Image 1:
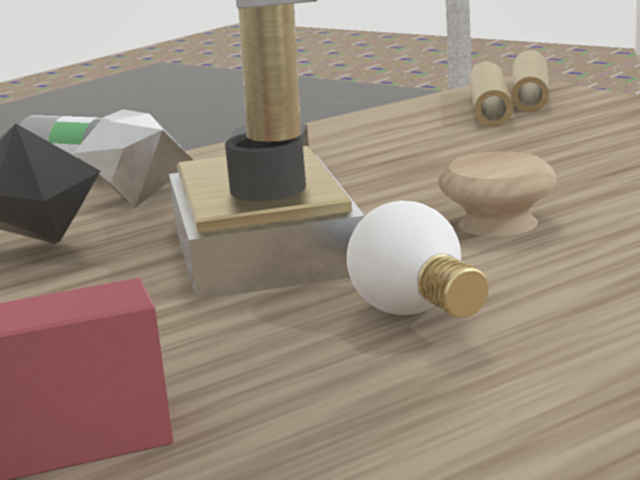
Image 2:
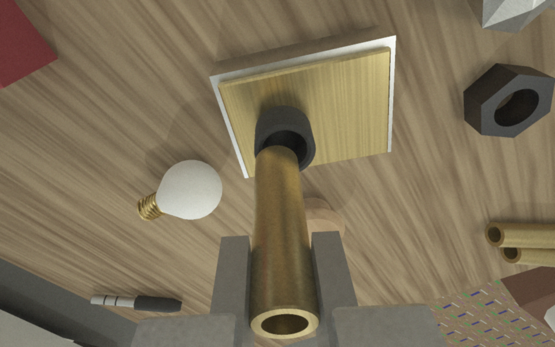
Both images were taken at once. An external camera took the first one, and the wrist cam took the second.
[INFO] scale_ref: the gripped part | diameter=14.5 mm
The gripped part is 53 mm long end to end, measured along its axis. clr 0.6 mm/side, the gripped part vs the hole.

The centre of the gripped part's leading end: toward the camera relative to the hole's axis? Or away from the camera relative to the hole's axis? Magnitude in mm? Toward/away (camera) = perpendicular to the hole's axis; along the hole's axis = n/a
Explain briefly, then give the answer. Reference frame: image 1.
Image 1: tip at (273, 134), hole at (263, 139)
Image 2: tip at (276, 163), hole at (285, 152)
Let g be the gap along the axis, d the offset away from image 1's camera, and s the offset to the right in image 1
s ≈ 2.9 mm
In image 1 it looks 1.1 mm out along the axis: 0.97 g + 0.25 d = 1.1
In image 2 it looks -3.2 mm across the axis (right is positive): 1.0 d - 0.03 s = -3.2
Solving: g = 1.9 mm, d = -3.1 mm
Answer: 3.1 mm toward
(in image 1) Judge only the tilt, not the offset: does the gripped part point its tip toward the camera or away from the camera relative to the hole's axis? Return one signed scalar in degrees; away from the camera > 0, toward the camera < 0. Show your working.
If it were straight, the gripped part would be seen about 76° from end-on
It's seen about 76° from end-on
Its back end leans 76 - 76 = 0°
Answer: 0
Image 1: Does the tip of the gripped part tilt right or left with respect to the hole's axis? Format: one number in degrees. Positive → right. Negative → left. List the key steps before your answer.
Tip at (273, 134)
30 mm back along its center line: (267, 21)
If it were straight, that would be at (263, 21)
The difference has a component of 3.6 px right
At about 3.88 px/mm, that's 3.6 / 3.88 = 0.9 mm
Its back end leans asin(0.9 / 30) = 2° that way, so its tip points left
Answer: -2
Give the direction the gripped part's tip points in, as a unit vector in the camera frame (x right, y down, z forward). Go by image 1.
[0.04, 0.94, 0.34]
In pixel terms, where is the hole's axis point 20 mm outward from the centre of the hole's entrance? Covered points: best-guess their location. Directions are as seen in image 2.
(288, 191)
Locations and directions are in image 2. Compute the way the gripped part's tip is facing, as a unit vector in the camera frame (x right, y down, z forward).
[-0.03, -0.64, 0.77]
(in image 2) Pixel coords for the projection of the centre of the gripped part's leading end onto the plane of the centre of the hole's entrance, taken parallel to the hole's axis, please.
(276, 159)
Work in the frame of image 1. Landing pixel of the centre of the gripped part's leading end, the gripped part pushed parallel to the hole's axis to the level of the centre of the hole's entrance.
(274, 141)
